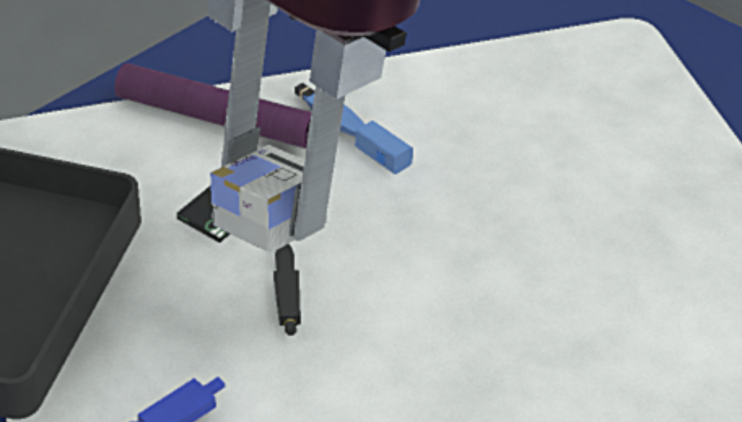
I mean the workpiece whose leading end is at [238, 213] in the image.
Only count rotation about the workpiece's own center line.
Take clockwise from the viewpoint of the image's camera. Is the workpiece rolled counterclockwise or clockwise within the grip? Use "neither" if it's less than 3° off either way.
Counterclockwise
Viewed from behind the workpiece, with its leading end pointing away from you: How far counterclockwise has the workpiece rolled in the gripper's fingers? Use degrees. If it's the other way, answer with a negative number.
-12
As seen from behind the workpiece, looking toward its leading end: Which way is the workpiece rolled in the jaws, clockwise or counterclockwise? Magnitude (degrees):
12° clockwise
